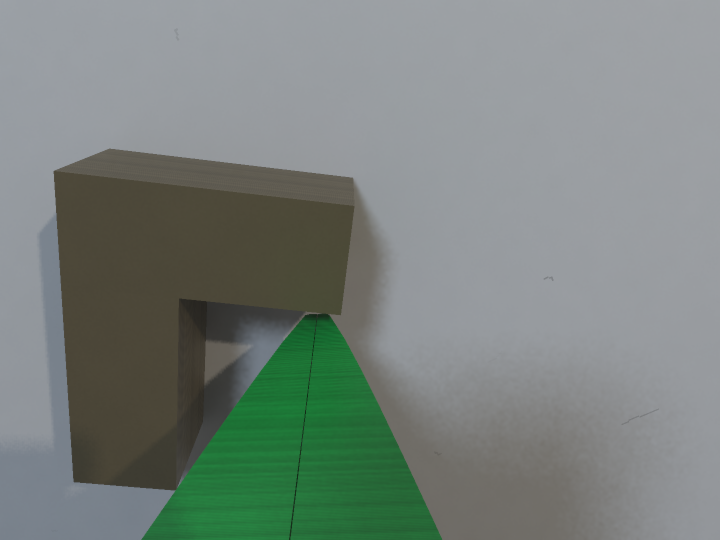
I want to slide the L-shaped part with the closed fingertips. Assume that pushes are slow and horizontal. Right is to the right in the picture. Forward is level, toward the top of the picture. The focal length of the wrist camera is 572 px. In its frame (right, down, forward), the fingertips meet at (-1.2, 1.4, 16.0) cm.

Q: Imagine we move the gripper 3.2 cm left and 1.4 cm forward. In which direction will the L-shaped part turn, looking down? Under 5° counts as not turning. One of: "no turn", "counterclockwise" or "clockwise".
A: counterclockwise

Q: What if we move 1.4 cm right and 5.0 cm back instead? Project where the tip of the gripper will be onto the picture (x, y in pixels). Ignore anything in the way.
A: (368, 463)

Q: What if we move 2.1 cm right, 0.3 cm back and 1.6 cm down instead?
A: (389, 306)
